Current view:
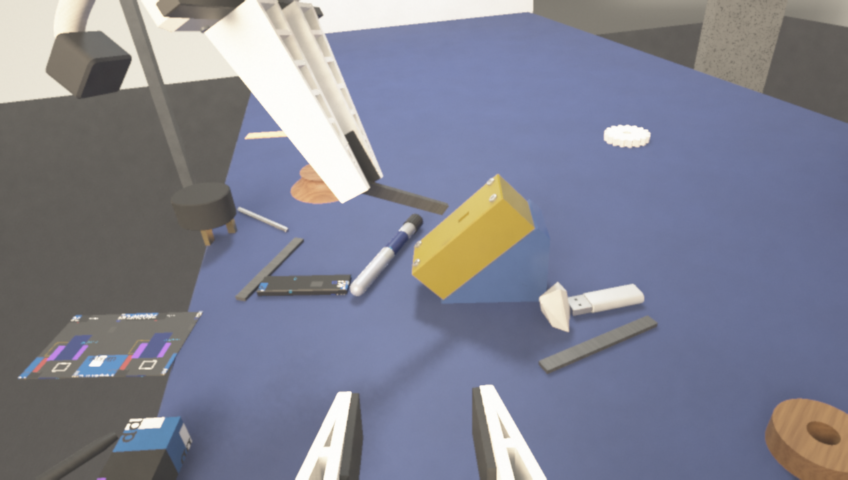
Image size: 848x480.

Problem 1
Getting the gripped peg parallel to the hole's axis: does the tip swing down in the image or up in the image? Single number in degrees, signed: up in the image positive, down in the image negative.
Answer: -21
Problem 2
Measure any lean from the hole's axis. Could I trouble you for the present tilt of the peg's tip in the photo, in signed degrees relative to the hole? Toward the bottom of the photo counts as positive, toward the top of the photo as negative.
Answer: -21°
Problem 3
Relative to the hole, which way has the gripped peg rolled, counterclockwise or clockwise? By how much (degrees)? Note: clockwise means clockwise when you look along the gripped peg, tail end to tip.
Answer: Unclear from this view: probably between 10° clockwise and 26° counterclockwise. A closer look or another angle would help.
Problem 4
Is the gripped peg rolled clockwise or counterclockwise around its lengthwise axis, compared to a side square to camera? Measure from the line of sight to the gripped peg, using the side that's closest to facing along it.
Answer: clockwise
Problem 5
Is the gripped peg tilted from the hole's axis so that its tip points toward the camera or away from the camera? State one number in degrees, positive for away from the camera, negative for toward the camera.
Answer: 19
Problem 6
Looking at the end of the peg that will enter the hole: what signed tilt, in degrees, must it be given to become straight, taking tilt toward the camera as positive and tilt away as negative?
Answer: 19°
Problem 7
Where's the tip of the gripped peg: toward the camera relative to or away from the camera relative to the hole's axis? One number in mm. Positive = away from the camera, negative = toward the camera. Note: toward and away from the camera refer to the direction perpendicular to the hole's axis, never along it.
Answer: 1.4
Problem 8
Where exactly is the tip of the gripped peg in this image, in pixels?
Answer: [444, 209]
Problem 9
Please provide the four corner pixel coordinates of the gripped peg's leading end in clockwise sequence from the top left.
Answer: [447, 203], [449, 206], [442, 215], [440, 212]
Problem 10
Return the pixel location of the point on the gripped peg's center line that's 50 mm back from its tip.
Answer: [372, 189]
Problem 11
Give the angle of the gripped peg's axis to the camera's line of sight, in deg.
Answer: 55°
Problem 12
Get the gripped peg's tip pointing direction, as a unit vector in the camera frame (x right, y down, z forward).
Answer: [0.81, 0.19, 0.55]
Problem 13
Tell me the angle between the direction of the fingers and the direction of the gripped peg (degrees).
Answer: 48°
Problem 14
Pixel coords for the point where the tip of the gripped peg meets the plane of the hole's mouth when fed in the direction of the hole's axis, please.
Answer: [458, 221]
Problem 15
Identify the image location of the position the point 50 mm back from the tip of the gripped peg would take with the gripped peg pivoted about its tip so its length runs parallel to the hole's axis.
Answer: [382, 154]
